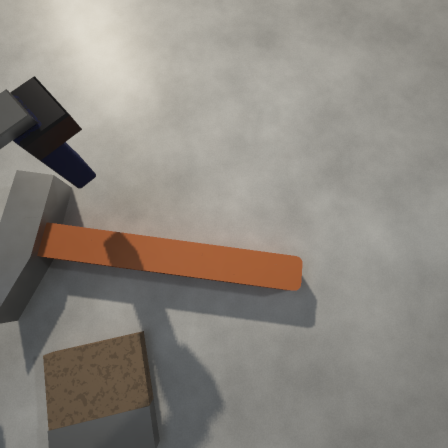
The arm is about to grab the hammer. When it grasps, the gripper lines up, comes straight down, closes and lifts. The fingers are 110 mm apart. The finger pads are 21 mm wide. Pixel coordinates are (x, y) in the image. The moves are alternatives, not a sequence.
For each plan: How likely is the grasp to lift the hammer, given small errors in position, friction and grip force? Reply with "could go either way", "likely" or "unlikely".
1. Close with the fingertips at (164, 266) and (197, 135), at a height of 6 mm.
unlikely
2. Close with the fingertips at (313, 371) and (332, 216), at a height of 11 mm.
unlikely
